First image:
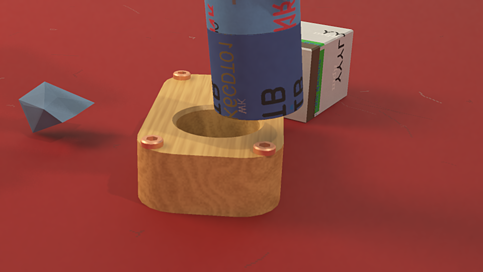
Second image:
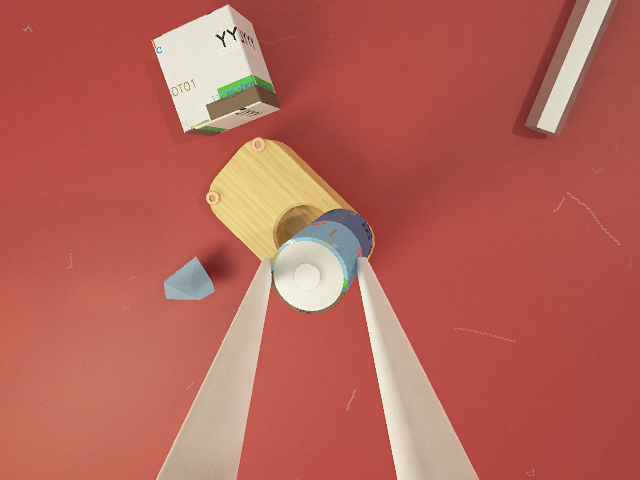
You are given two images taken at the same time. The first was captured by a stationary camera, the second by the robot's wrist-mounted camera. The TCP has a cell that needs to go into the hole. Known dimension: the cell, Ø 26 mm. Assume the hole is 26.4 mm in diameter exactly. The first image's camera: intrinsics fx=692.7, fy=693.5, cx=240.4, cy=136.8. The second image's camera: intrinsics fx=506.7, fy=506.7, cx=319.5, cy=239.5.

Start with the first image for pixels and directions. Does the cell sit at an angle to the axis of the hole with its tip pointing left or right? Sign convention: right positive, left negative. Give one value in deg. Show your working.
Tip at (258, 104)
20 mm back along its center line: (254, 37)
If it were straight, that would be at (262, 37)
The difference has a component of 7.7 px left
At about 3.58 px/mm, that's 7.7 / 3.58 = 2.2 mm
Its tail end leans asin(2.2 / 20) = 6° that way, so its tip points right
Answer: 6

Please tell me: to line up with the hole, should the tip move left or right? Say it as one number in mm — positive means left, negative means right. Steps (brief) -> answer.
Tip at (258, 104), hole at (218, 120)
Gap along the axis ≈ 10.5 mm
Pushed straight in, it lands at (256, 138)
Its miss has a component of 39.3 px right
Scale that way ≈ 3.28 px/mm
Offset = 39.3 / 3.28 = 12.0 mm
Answer: 12.0

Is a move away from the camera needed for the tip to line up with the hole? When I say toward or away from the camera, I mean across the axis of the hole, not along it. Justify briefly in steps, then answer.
The first image: tip at (258, 104), hole at (218, 120)
The second image: tip at (341, 239), hole at (304, 235)
Let g be the gap along the axis, d the offset away from the first image's camera, and s the offset to the right in the first image
s ≈ 12.0 mm
In the first image it looks 4.8 mm out along the axis: 0.93 g + 0.36 d - 0.01 s = 4.8
In the second image it looks 9.6 mm across the axis (down is positive): -0.96 d - 0.28 s = 9.6
Solving: g = 10.5 mm, d = -13.5 mm
Answer: yes

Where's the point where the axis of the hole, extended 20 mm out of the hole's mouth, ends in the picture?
(220, 58)

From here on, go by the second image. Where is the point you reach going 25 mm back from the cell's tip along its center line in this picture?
(326, 255)

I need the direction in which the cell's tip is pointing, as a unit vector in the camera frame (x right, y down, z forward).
[0.26, -0.24, 0.94]

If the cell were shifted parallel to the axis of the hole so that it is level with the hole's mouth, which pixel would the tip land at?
(345, 235)

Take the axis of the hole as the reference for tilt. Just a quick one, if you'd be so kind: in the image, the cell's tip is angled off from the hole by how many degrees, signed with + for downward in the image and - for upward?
-5°

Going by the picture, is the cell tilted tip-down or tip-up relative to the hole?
tip-up
